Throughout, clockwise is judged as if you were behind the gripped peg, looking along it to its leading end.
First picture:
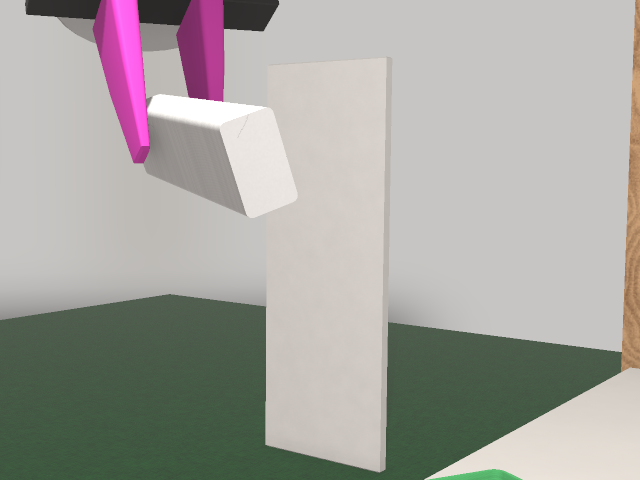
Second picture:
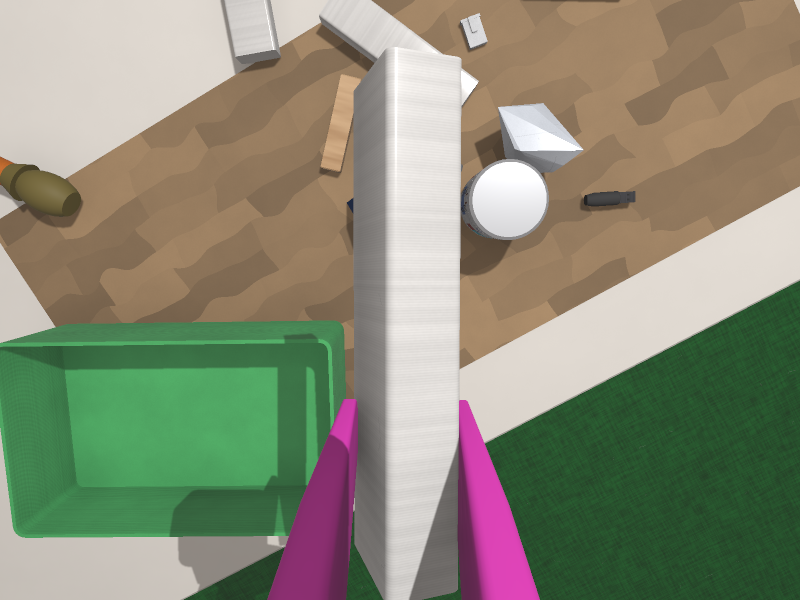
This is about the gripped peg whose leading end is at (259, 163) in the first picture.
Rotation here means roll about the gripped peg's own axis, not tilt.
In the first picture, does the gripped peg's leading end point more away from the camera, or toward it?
toward
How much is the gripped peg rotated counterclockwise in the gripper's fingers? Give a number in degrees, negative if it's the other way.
-20
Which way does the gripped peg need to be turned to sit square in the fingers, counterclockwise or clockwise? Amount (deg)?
counterclockwise, 20°
